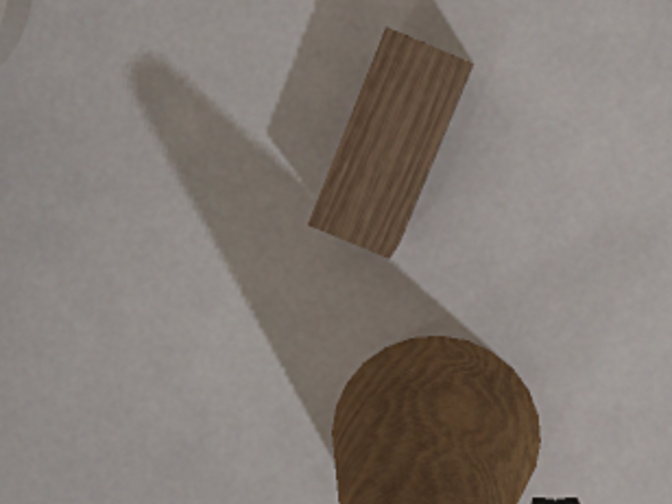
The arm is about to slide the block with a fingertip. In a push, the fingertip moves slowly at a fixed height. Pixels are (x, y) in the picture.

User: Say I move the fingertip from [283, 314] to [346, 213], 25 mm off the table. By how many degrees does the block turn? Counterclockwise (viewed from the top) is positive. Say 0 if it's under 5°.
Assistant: 0

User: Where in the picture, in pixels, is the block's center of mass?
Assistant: [393, 141]

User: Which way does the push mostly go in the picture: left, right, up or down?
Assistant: up
